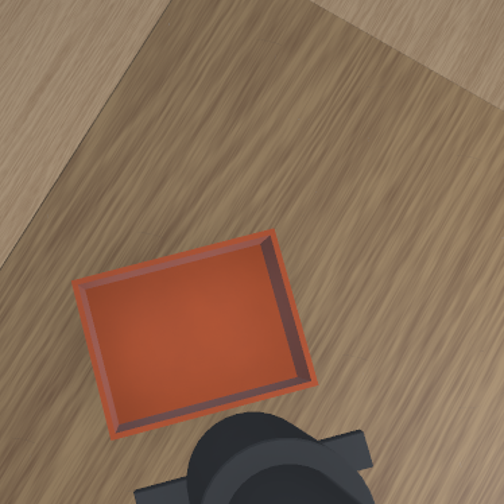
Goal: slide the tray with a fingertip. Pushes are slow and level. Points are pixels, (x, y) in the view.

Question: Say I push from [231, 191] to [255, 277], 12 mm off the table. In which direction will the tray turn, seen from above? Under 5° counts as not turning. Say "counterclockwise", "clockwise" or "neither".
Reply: clockwise
